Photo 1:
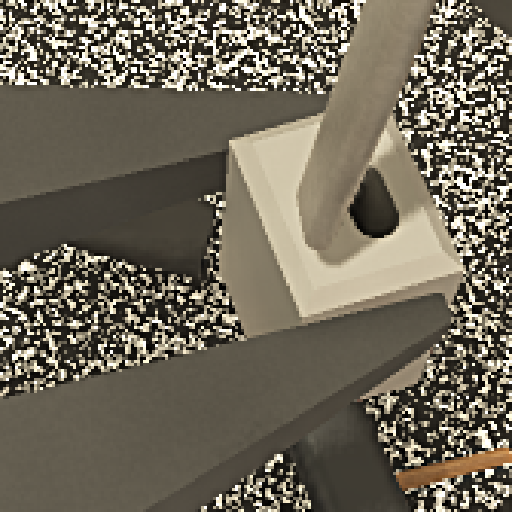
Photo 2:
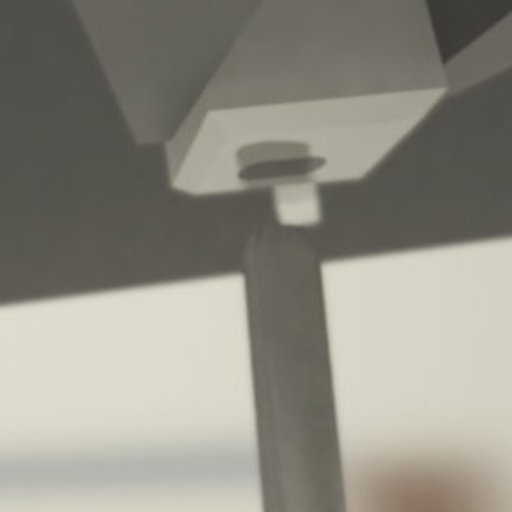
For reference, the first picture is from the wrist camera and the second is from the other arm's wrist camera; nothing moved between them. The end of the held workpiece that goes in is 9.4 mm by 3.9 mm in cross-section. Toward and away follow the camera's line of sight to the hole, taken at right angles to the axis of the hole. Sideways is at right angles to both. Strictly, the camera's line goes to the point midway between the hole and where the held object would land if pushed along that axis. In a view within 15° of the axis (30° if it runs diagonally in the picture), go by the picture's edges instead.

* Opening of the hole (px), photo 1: (368, 199)
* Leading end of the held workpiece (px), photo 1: (310, 227)
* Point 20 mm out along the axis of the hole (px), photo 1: (386, 132)
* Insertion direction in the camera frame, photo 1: [0.16, 0.45, 0.88]
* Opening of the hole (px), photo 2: (281, 168)
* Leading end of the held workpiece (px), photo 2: (278, 227)
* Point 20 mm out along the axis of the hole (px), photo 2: (309, 311)
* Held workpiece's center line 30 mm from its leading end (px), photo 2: (302, 486)
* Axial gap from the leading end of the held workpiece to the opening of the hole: 12.0 mm
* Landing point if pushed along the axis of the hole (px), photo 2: (260, 134)
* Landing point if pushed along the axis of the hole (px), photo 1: (303, 263)
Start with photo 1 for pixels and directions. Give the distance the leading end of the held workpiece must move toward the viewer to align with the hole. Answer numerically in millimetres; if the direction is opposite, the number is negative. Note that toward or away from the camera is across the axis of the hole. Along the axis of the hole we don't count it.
-11.6
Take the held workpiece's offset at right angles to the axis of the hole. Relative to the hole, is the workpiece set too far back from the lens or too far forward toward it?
Too far forward toward the lens, 11.6 mm.
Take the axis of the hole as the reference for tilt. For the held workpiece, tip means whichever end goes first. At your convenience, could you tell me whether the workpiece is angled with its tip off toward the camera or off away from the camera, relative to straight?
Away
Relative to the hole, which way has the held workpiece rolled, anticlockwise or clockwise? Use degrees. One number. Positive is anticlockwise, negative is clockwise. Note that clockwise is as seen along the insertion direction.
-10.2
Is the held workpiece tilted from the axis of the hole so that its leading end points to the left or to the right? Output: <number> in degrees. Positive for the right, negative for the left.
-3.9
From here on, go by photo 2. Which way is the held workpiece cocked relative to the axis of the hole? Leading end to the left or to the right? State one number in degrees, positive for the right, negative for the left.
5.1
